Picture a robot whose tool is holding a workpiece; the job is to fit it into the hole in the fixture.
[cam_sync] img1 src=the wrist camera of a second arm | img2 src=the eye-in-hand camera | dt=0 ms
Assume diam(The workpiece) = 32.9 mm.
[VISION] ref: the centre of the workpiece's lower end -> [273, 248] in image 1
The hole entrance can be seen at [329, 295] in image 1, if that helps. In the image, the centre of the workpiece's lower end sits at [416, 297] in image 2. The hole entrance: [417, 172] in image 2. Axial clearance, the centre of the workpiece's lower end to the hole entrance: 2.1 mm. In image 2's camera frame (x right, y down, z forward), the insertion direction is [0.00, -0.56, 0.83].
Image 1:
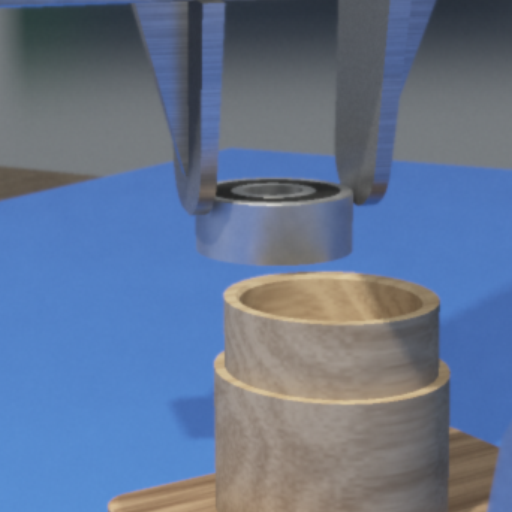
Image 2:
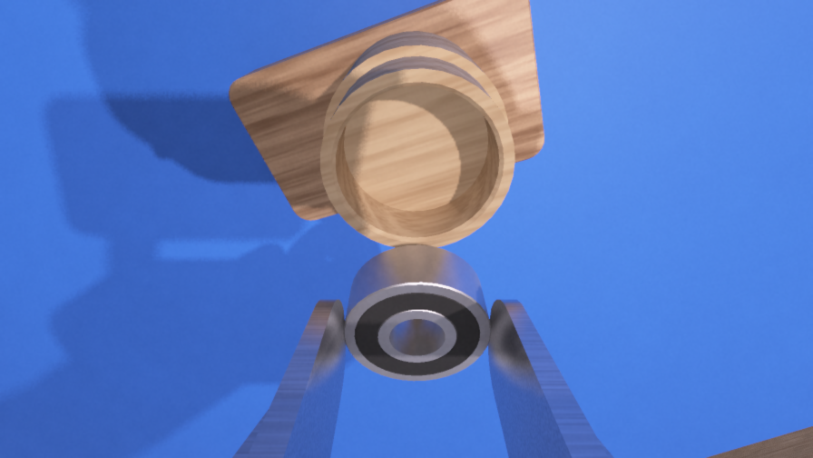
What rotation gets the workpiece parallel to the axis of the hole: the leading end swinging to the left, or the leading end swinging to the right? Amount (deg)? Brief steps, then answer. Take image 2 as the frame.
Leading end at [416, 297]
10 mm back along its center line: [416, 328]
If it were straight, that would be at [416, 328]
The difference has a component of 0.0 px to the left
At about 4.35 px/mm, that's 0.0 / 4.35 = 0.0 mm
Its back end leans asin(0.0 / 10) = 0° that way
Answer: 0°
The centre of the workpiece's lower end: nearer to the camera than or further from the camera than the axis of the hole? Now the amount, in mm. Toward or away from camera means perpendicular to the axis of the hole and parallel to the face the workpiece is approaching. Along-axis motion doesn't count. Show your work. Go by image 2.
Image 2: leading end at [416, 297], hole at [417, 172]
Image 1: leading end at [273, 248], hole at [329, 295]
Let g be the gap along the axis, d the offset away from image 2's camera, and s the offset to the right in image 2
s ≈ -1.4 mm
In image 2 it looks 31.0 mm out along the axis: 0.43 g + 0.9 d + 0.02 s = 31.0
In image 1 it looks 9.9 mm out along the axis: 0.97 g + 0.23 d - 0.1 s = 9.9
Solving: g = 2.1 mm, d = 33.5 mm
Answer: 33.5 mm further
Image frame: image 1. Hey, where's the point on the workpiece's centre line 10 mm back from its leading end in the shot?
[273, 202]
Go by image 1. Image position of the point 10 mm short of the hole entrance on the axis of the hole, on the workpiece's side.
[329, 244]
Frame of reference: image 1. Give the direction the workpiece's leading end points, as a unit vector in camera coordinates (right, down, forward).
[0.03, 0.99, 0.14]
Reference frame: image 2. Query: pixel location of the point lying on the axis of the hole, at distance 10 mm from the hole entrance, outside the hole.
[418, 196]
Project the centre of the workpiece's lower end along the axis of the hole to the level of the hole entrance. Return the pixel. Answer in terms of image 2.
[415, 291]
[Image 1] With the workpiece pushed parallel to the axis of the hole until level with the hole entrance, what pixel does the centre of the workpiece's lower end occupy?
[273, 257]
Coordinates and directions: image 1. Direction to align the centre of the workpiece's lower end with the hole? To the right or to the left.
Right
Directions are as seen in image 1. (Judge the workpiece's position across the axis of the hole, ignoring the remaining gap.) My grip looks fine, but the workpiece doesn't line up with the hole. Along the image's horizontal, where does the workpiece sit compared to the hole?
To the left of it.
